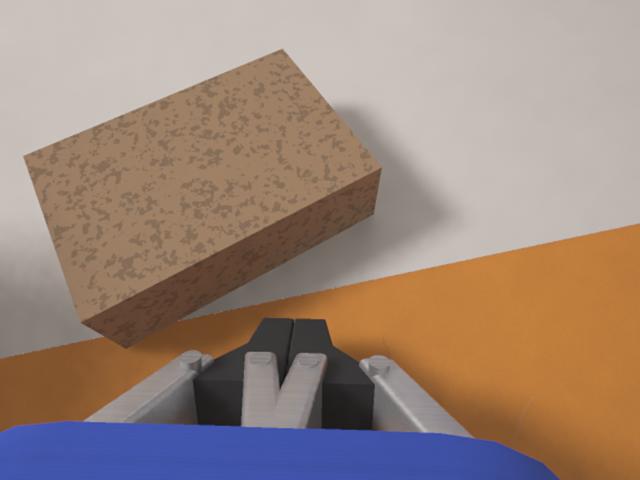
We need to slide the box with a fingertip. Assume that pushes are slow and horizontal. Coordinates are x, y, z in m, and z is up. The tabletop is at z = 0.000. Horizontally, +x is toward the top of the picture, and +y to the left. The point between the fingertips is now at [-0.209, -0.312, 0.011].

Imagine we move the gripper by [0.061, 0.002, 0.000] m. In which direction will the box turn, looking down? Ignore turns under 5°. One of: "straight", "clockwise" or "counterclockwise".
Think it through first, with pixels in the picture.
The push goes from [294, 346] to [294, 166].
In the picture, it goes mostly up.
The center of mass is at [210, 187].
The push's line passes right of the center of mass.
Pushing up, right of the center of mass, turns it counterclockwise.
Answer: counterclockwise

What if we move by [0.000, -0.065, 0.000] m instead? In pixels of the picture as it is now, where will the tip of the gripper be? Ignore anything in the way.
[536, 345]

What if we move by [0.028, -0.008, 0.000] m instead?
[324, 252]
